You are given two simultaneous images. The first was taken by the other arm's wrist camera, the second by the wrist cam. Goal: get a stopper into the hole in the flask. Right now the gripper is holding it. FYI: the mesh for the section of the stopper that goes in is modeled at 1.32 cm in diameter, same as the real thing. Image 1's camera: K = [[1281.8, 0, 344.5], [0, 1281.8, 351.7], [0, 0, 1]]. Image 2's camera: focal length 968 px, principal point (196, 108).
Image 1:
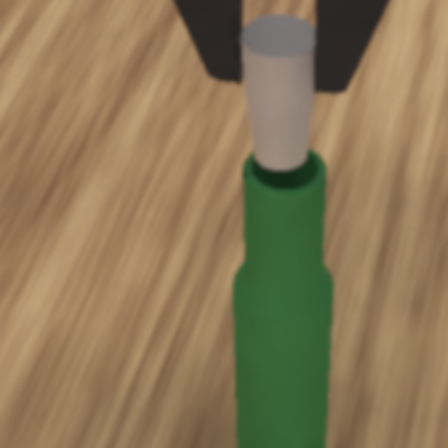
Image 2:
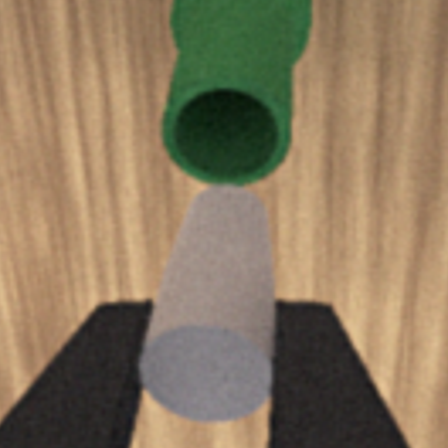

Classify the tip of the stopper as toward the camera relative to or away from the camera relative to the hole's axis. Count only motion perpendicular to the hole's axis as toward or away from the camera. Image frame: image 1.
Toward

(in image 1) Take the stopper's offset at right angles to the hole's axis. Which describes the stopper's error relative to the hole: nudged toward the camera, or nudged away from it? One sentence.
It's nudged toward the camera.

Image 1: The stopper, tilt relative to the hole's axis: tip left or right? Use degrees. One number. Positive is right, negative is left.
1

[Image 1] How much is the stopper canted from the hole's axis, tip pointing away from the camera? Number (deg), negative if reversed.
0

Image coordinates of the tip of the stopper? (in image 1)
(280, 153)

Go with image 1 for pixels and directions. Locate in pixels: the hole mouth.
(284, 167)

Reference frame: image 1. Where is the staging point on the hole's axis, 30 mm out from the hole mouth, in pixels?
(286, 43)

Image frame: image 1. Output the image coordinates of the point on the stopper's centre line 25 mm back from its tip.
(279, 45)

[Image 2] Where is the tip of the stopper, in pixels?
(227, 217)

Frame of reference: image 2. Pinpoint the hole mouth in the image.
(225, 134)

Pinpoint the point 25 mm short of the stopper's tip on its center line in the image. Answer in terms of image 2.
(208, 360)

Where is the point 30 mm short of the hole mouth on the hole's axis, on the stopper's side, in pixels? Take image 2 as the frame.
(206, 284)

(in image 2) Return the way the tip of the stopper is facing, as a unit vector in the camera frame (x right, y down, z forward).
[0.11, -0.50, 0.86]

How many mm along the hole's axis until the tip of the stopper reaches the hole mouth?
9.1 mm

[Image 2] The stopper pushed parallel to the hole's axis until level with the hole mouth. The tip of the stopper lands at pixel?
(232, 177)

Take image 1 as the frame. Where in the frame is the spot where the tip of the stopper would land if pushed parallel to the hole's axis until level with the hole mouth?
(280, 189)
